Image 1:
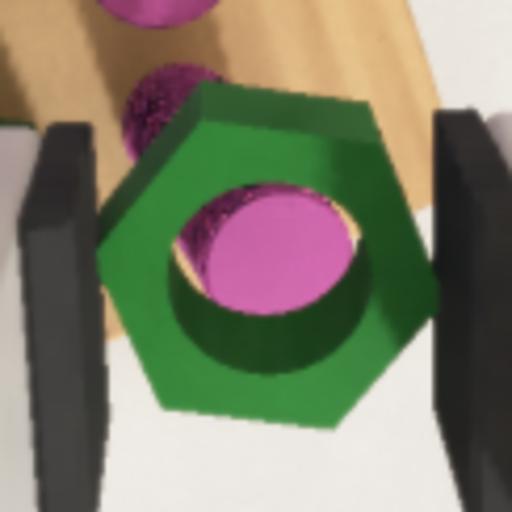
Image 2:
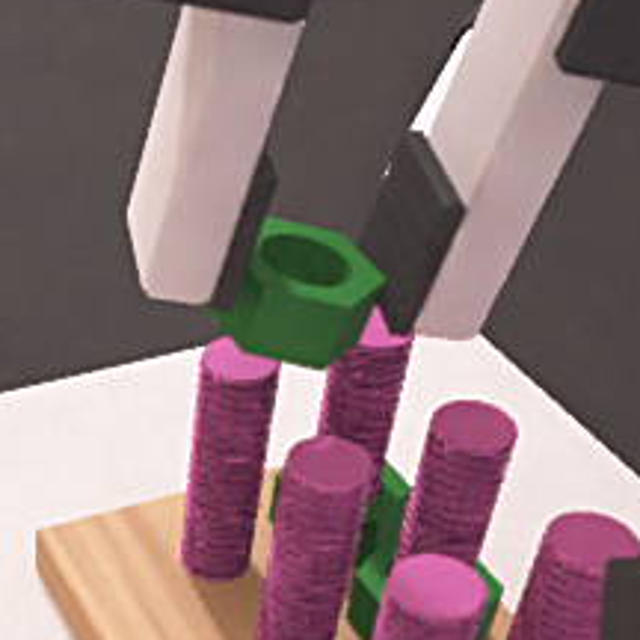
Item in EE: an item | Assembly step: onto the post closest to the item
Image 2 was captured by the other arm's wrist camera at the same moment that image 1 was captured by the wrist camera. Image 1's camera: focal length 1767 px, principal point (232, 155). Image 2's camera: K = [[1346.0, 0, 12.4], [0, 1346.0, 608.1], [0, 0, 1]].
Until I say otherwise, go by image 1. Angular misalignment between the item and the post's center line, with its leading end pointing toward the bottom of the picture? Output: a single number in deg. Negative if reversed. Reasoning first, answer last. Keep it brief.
Leading end at (264, 225)
10 mm back along its center line: (270, 290)
If it were straight, that would be at (309, 289)
The difference has a component of 0.1 px toward the bottom of the picture
At about 18.4 px/mm, that's 0.1 / 18.4 = 0.0 mm
Its tail end leans asin(0.0 / 10) = 0° that way
Final answer: 0

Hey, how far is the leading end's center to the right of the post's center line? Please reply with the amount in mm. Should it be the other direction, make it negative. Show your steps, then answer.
Leading end at (264, 225), post at (280, 264)
Gap along the axis ≈ 8.1 mm
Pushed straight on, it lands at (234, 183)
Its miss has a component of 46.3 px to the left
Scale that way ≈ 16.0 px/mm
Offset = 46.3 / 16.0 = 2.9 mm
Final answer: -2.9

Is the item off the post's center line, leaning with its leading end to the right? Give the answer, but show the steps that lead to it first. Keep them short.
Leading end at (264, 225)
10 mm back along its center line: (270, 290)
If it were straight, that would be at (309, 289)
The difference has a component of 37.8 px to the left
At about 19.17 px/mm, that's 37.8 / 19.17 = 2.0 mm
Its tail end leans asin(2.0 / 10) = 12° that way, so its leading end points to the right
Final answer: yes

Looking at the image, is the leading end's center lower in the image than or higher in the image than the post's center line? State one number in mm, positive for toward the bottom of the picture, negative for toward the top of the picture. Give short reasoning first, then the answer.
Leading end at (264, 225), post at (280, 264)
Gap along the axis ≈ 8.1 mm
Pushed straight on, it lands at (234, 183)
Its miss has a component of 84.8 px toward the top of the picture
Scale that way ≈ 15.49 px/mm
Offset = 84.8 / 15.49 = 5.5 mm
Final answer: -5.5
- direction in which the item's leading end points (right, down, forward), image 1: [-0.01, -0.29, 0.96]
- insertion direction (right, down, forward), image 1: [-0.21, -0.28, 0.94]
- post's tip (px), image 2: (240, 357)
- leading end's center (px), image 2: (280, 325)
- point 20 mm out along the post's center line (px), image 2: (260, 205)
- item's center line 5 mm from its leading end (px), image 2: (295, 287)
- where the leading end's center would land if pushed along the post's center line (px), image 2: (271, 384)

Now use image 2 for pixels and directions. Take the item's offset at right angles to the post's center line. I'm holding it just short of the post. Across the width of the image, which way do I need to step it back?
To the left.

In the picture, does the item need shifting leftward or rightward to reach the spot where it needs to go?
It needs shifting leftward.
